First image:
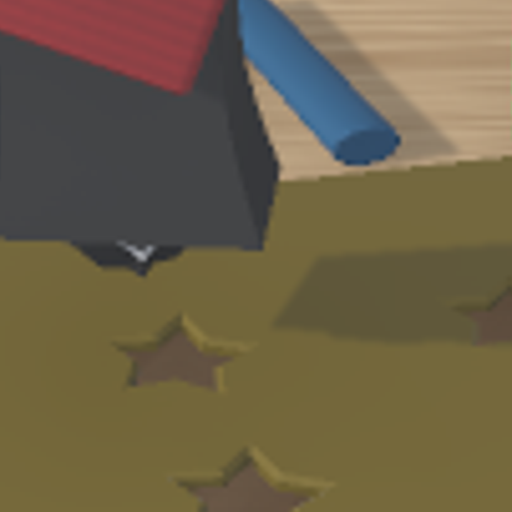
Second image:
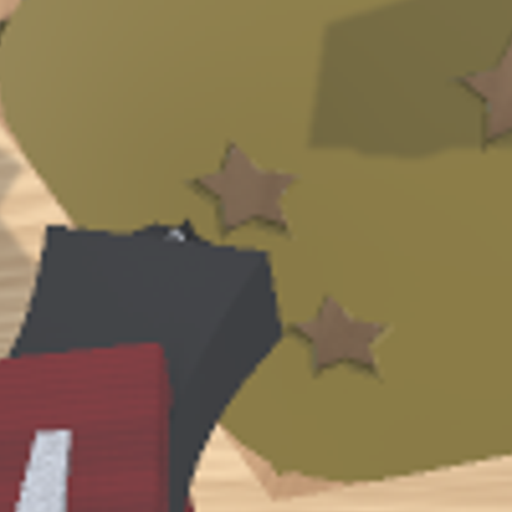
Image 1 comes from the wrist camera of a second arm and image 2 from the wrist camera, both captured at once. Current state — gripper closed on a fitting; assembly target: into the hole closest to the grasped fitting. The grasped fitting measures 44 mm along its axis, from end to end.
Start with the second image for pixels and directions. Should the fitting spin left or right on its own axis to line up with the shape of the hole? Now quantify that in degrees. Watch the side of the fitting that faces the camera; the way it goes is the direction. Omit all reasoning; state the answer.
Left, 25°
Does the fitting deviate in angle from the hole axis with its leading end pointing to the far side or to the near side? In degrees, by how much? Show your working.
If it were straight, the fitting would be seen about 42° from end-on
It's seen about 50° from end-on
Its back end leans 50 - 42 = 8° to the far side, so its leading end points to the near side
So: Near side, 8°
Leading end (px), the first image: (137,255)
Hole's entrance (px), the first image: (178,354)
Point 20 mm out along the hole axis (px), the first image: (182,179)
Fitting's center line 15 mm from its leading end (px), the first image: (125,130)
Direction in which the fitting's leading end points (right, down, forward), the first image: [0.16, 0.81, 0.56]
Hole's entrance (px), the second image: (245,196)
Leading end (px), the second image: (184,240)
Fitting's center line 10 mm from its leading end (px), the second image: (154,302)
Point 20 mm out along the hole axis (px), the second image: (197,302)
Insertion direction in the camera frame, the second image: [0.33, -0.73, 0.60]
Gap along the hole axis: 10.5 mm
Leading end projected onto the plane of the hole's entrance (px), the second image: (210,187)
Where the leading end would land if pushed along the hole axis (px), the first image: (136,344)
